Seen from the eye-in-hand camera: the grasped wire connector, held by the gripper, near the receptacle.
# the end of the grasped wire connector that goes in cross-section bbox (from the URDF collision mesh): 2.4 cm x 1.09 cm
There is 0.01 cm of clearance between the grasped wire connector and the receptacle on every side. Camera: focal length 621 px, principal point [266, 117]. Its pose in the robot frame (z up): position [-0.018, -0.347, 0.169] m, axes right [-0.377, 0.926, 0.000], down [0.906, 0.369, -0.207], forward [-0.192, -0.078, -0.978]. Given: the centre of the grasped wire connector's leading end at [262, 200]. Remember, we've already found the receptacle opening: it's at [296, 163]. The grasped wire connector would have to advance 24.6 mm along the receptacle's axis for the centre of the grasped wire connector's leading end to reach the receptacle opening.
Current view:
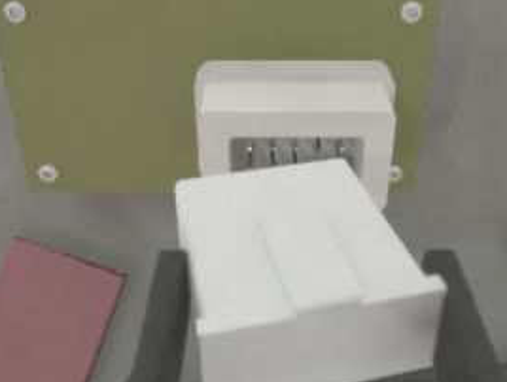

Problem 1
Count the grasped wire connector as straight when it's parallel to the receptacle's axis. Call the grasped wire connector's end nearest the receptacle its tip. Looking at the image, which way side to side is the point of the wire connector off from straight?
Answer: Left
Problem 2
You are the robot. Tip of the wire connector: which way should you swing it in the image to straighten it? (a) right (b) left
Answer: a
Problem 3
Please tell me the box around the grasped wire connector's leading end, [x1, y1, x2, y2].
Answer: [174, 156, 346, 245]
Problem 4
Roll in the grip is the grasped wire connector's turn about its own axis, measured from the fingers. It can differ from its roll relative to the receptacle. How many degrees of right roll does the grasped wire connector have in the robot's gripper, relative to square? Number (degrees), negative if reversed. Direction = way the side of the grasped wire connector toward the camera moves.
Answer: 0
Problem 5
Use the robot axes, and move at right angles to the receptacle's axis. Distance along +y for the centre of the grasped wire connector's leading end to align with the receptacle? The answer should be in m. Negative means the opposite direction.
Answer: 0.008
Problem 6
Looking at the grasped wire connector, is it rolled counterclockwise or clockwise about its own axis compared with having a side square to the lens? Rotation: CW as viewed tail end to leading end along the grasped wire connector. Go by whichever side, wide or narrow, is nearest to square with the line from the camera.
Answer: clockwise
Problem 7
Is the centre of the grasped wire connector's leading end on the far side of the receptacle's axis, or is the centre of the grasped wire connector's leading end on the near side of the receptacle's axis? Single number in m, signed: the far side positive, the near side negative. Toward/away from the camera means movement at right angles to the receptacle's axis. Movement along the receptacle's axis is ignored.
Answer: -0.010
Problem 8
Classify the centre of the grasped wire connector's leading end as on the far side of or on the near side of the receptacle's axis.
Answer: near side
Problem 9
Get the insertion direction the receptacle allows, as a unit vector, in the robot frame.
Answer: [-0.61, -0.25, -0.76]
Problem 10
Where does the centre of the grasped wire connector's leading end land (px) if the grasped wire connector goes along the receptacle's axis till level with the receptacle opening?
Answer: [263, 116]
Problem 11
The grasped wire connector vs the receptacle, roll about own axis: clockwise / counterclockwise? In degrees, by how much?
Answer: 0°
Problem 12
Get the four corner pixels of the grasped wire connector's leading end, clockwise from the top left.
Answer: [174, 179], [346, 156], [341, 219], [179, 245]
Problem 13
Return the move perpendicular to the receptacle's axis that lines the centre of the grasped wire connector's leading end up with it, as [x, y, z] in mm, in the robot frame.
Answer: [4.6, 8.2, -6.4]
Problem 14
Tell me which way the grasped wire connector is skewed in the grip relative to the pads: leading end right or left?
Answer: left
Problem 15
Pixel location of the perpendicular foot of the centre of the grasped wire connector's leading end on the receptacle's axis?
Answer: [303, 254]
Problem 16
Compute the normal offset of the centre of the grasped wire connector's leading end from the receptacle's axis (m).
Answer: 0.011
